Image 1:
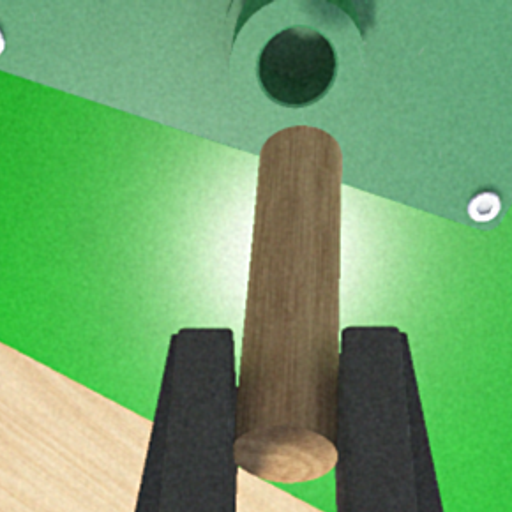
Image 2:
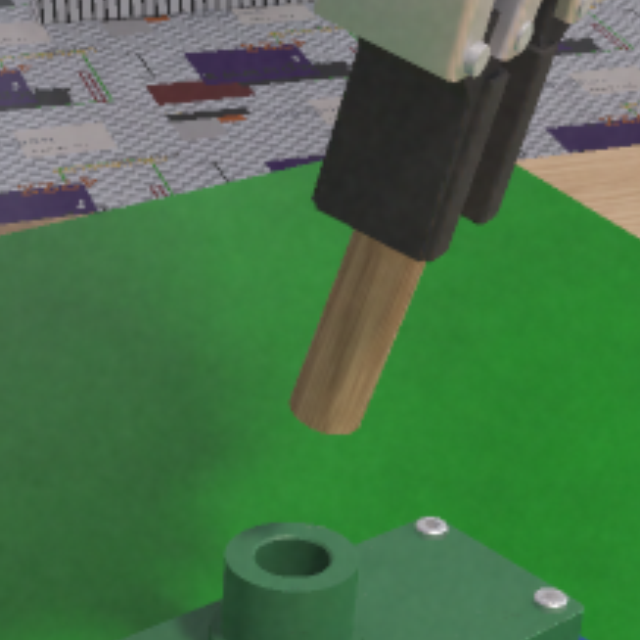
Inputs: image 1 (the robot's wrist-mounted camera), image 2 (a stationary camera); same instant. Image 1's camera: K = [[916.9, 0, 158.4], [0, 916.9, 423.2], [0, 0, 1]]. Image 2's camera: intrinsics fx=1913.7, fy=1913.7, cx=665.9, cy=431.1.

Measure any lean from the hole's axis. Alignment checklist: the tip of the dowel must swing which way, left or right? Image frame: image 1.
left
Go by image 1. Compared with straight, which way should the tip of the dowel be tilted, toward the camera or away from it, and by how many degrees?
Away from the camera, 16°
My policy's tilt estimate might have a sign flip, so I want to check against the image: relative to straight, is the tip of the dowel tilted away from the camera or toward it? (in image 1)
The tip is tilted toward the camera.
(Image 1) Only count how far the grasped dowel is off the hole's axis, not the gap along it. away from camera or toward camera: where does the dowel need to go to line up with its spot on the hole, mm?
toward camera, 3.9 mm
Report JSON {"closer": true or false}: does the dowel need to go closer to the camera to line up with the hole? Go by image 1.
{"closer": true}
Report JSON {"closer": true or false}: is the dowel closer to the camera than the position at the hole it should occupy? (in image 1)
{"closer": false}
